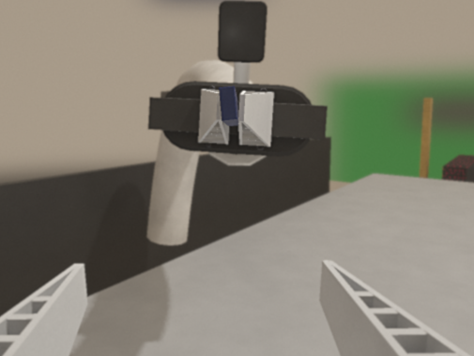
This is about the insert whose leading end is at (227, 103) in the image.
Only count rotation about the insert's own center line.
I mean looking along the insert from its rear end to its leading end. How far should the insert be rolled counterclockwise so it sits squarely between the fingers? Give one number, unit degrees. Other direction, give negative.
+9
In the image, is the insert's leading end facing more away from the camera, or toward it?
Toward
